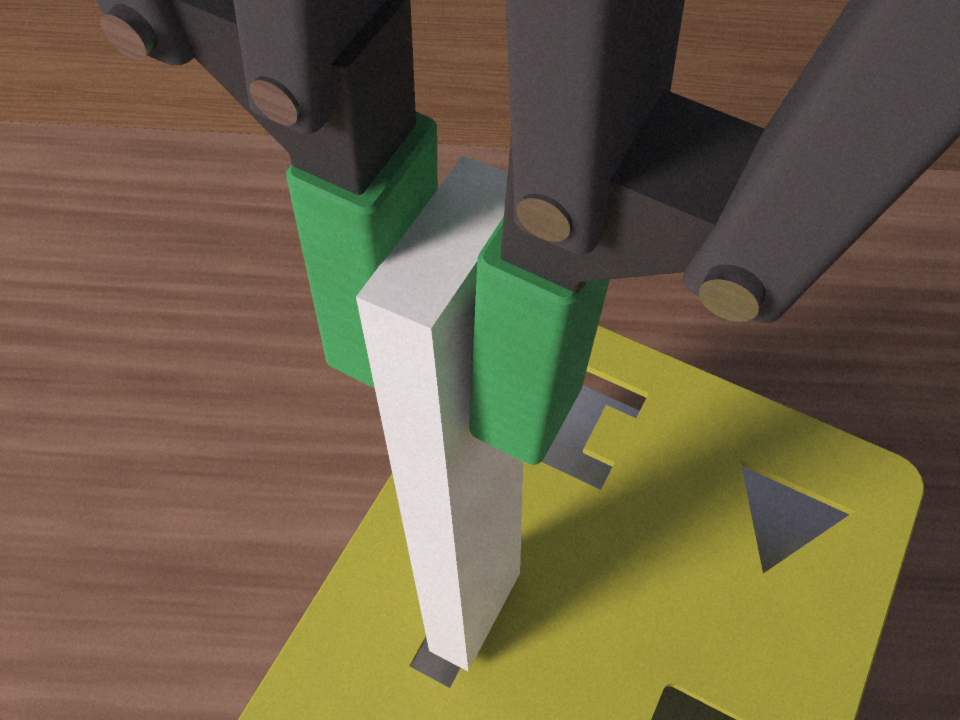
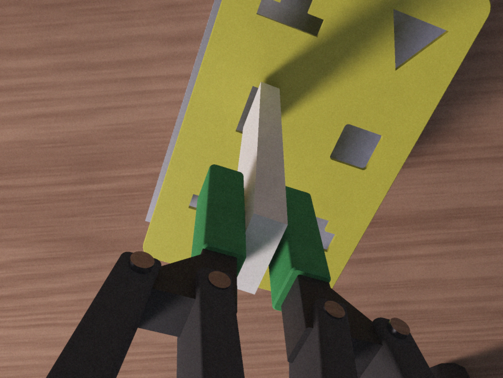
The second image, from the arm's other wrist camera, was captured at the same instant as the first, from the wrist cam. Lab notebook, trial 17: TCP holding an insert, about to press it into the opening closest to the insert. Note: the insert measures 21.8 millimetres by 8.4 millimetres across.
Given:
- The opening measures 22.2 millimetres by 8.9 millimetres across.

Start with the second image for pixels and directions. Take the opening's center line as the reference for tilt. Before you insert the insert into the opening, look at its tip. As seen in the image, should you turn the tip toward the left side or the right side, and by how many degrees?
The left side, 2 degrees
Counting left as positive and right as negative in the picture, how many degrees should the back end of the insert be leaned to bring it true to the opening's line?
-2°
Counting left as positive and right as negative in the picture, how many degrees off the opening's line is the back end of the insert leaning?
2°
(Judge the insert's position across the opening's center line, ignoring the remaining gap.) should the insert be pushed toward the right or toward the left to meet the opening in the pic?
toward the left
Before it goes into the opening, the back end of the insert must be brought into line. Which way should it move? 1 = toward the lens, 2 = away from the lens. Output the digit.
2
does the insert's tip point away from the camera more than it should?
yes
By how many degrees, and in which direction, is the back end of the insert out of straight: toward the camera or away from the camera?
3°, toward the camera
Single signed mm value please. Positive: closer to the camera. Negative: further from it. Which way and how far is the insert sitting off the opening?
2
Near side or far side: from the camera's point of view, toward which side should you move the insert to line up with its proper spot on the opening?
Far side
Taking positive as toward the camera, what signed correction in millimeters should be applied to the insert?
-2 mm
